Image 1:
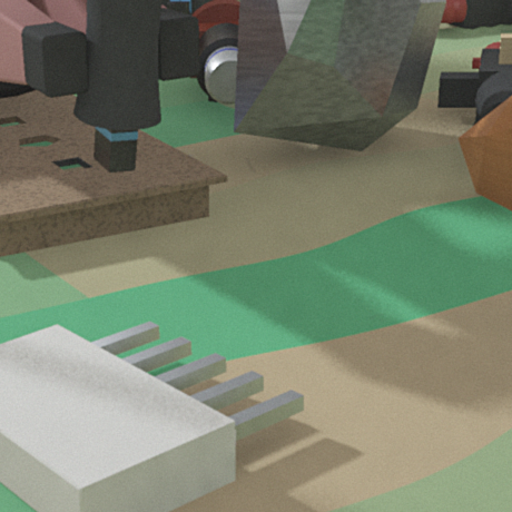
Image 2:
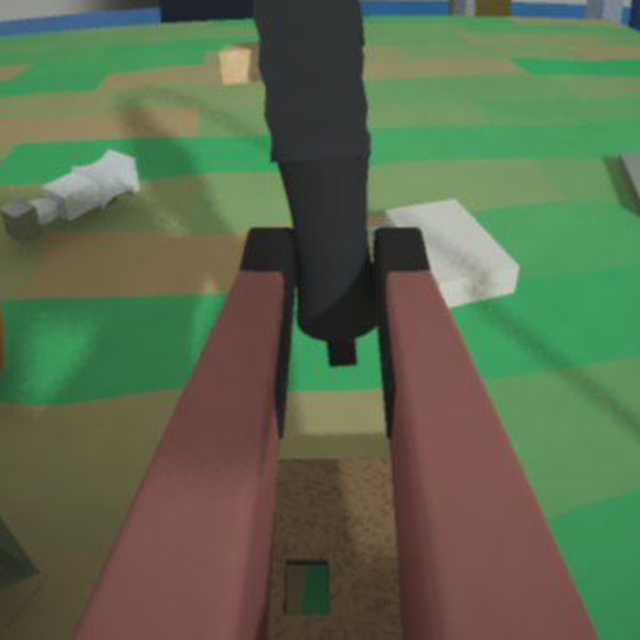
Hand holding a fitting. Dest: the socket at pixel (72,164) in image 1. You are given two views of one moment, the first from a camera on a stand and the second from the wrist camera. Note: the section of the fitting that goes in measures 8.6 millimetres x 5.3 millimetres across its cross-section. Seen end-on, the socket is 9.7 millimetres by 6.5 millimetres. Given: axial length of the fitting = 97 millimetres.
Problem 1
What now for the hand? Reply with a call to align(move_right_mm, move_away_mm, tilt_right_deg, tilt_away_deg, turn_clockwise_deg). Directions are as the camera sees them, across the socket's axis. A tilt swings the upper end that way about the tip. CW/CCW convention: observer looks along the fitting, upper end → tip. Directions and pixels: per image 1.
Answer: align(-8.8, 43.2, -6, 3, -1)
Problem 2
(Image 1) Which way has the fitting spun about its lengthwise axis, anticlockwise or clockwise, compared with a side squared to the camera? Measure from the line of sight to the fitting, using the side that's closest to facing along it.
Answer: anticlockwise
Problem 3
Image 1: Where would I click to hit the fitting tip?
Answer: (114, 164)
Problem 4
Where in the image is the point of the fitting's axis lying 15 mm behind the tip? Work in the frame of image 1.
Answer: (118, 88)
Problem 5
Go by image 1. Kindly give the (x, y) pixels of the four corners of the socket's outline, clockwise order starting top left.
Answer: (52, 161), (77, 157), (92, 167), (66, 171)
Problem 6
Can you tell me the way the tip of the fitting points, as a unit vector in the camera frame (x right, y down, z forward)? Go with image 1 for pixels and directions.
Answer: [-0.03, 0.90, 0.44]
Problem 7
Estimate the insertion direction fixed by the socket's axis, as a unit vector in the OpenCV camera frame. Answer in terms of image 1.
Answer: [0.08, 0.92, 0.39]
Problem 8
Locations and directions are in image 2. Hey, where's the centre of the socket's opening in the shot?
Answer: (306, 586)
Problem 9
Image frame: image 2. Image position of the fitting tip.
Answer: (343, 353)
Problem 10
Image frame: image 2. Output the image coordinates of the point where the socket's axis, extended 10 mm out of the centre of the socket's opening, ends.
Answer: (304, 559)
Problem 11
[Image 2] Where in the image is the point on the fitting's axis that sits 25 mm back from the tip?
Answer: (331, 239)
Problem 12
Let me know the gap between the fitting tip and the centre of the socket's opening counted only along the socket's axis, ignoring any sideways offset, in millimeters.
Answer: 11.7 mm
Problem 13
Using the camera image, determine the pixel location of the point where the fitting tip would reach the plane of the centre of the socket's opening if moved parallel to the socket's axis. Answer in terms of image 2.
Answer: (342, 393)
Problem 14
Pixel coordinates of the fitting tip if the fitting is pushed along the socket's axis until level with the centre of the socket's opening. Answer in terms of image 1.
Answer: (117, 222)
